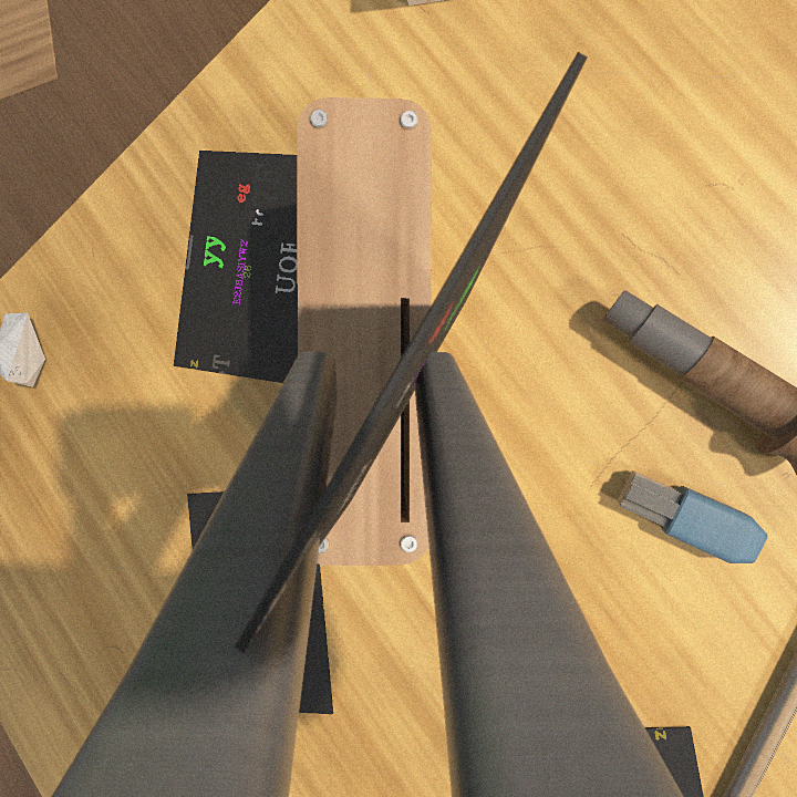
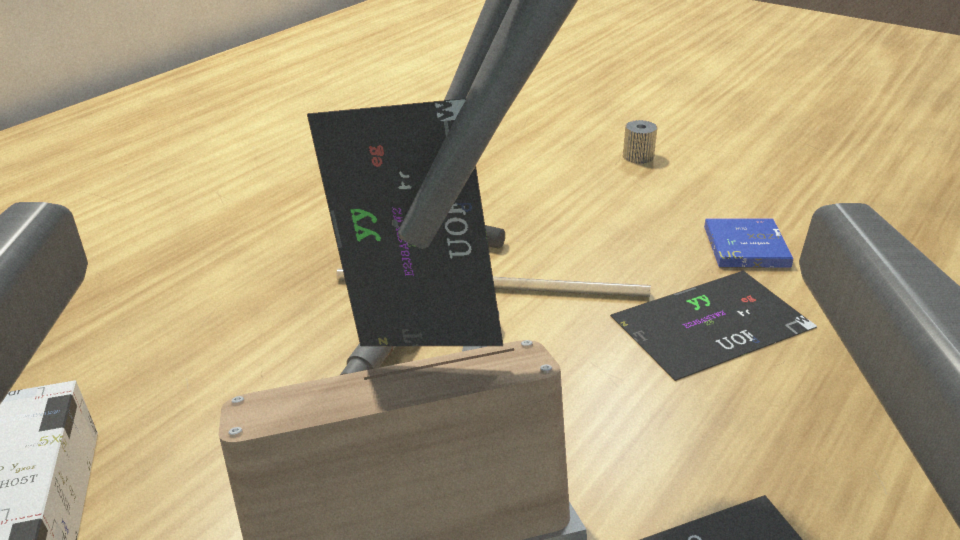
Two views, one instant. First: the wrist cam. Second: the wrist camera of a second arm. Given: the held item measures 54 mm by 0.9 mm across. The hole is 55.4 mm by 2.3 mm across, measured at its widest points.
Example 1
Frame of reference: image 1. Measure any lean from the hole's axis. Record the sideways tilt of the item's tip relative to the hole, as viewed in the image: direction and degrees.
Right, 2°
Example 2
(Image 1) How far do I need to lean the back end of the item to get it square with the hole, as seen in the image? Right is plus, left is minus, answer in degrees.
2°
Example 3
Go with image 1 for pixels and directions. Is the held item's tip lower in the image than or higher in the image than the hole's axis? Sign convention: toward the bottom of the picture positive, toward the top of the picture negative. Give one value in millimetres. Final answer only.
-3
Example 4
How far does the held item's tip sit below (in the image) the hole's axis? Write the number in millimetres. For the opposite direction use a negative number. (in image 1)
-3
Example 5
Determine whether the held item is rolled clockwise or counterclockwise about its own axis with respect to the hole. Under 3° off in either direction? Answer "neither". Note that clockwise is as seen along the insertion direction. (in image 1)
clockwise
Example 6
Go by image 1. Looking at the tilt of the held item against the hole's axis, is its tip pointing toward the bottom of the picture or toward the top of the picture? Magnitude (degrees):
down, 4°
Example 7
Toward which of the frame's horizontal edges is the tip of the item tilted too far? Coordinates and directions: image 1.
Toward the bottom edge
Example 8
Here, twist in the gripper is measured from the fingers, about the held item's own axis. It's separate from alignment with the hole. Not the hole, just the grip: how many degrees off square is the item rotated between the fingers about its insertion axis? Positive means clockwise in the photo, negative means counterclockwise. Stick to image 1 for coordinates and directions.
30°
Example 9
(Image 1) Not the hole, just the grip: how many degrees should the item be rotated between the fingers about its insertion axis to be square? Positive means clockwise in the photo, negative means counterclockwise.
-30°
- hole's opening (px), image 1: x=405, y=410
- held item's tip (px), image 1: x=407, y=398
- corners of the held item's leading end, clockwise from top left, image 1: x=460, y=303, x=463, y=305, x=354, y=495, x=351, y=493
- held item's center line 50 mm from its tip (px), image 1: x=410, y=381
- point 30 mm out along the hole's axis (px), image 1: x=411, y=416
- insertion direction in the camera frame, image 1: [-0.03, -0.02, 1.00]
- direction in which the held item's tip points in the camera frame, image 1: [0.01, 0.05, 1.00]
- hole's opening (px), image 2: x=440, y=363
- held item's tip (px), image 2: x=430, y=346
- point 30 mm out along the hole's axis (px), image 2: x=431, y=285
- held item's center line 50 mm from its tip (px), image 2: x=404, y=213
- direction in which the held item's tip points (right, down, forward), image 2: [0.14, 0.91, 0.38]
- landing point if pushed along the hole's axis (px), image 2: x=432, y=364
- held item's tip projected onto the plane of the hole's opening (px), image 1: x=406, y=398
